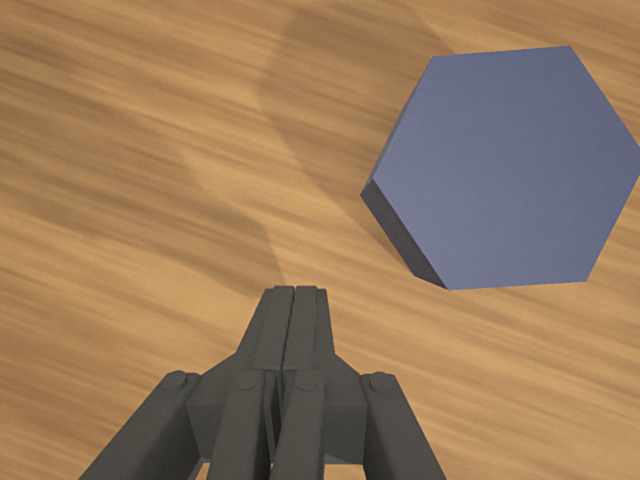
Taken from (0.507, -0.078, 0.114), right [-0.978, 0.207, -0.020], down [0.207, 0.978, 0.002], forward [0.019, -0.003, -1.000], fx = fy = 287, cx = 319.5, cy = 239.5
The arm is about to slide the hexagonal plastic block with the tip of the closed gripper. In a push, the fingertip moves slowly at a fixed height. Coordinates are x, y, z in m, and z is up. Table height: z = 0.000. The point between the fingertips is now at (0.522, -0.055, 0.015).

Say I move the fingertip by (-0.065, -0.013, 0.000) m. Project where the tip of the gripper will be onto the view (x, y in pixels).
(473, 236)

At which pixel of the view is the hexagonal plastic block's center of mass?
(479, 180)

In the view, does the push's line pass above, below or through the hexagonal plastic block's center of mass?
Below it

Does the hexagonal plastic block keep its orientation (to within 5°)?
No

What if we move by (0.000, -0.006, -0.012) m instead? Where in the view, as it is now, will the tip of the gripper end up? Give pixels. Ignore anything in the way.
(296, 290)

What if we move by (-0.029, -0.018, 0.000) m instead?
(368, 243)
